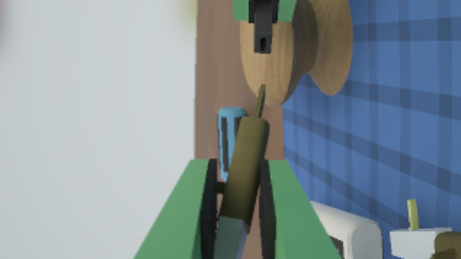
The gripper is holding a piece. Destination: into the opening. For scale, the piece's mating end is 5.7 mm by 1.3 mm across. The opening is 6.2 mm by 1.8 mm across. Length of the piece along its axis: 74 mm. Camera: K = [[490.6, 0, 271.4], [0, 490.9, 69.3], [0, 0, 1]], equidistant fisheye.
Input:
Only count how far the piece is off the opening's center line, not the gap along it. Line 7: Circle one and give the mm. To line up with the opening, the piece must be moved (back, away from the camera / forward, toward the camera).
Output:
Back, away from the camera, 3.3 mm

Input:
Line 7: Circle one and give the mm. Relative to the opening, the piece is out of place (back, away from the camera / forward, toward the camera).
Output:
Forward, toward the camera, 3.3 mm

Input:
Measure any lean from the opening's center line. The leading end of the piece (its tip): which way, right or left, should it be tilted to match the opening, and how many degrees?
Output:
Left, 10.9°

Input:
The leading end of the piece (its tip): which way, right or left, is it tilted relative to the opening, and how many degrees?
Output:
Right, 10.9°
